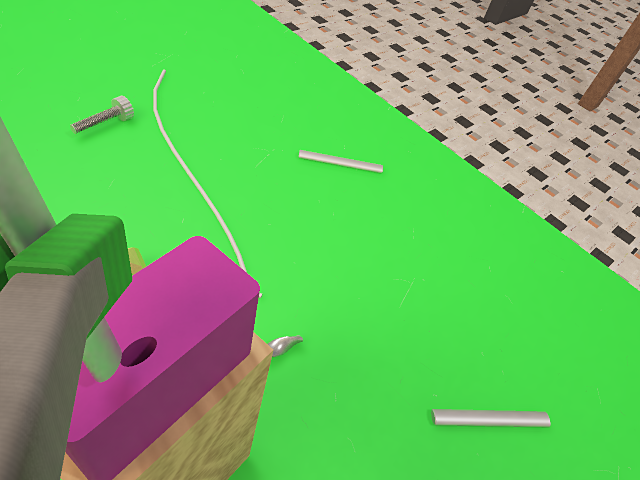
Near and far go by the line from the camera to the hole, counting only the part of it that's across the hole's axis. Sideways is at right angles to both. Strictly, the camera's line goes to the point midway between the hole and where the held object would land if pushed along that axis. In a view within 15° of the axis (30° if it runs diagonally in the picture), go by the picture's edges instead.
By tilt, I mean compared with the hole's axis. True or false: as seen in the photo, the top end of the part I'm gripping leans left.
True
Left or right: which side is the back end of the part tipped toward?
Left
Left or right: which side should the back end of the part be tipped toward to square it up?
Right
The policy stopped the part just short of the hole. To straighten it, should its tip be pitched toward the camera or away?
Its tip should be pitched away from the camera.
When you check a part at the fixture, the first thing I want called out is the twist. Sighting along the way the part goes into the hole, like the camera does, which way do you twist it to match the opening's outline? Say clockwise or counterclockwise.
clockwise
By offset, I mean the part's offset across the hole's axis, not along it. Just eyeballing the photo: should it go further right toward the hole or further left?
It should go further right.
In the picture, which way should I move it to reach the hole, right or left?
right
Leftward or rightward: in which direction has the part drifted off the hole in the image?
Leftward
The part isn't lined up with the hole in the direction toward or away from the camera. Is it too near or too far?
Too near
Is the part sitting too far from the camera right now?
No
